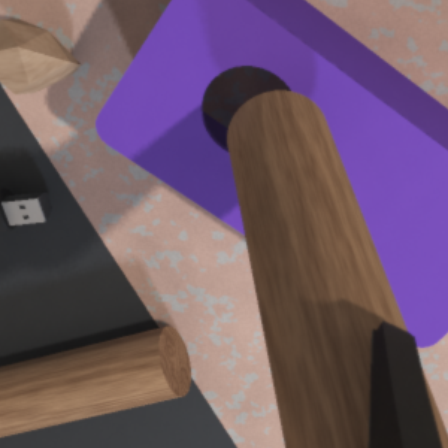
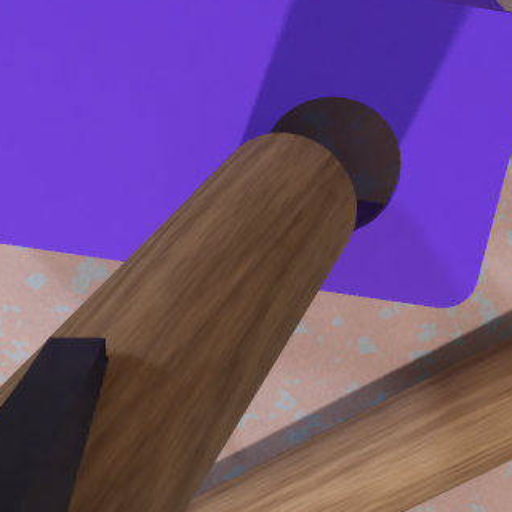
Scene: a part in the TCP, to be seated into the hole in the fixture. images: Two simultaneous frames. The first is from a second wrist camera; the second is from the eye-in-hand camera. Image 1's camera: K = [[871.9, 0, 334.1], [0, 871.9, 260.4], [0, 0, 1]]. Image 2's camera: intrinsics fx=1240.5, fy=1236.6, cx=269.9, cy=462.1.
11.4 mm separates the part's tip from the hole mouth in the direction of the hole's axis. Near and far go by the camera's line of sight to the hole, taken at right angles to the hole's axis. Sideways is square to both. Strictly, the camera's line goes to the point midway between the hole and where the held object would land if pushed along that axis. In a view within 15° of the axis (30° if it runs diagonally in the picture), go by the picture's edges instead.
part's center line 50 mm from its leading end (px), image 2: [187, 330]
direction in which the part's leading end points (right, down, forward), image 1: [-0.19, -0.59, 0.78]
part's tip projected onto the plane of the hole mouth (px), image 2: [284, 183]
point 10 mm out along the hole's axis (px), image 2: [333, 186]
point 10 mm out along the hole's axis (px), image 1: [243, 129]
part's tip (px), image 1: [278, 137]
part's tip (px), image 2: [285, 205]

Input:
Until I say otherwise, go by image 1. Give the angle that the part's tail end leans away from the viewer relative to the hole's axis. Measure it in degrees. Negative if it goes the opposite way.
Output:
1
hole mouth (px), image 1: [249, 113]
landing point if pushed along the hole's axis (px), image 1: [283, 119]
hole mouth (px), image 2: [330, 167]

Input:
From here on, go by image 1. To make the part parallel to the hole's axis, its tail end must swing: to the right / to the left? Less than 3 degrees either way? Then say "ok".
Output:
left

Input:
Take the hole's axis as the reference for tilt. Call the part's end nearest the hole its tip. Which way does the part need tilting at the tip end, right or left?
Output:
Right
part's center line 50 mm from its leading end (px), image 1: [314, 264]

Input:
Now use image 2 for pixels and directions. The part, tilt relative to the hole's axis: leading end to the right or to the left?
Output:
right

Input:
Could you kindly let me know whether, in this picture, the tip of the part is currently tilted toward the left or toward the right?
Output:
The tip is tilted toward the right.
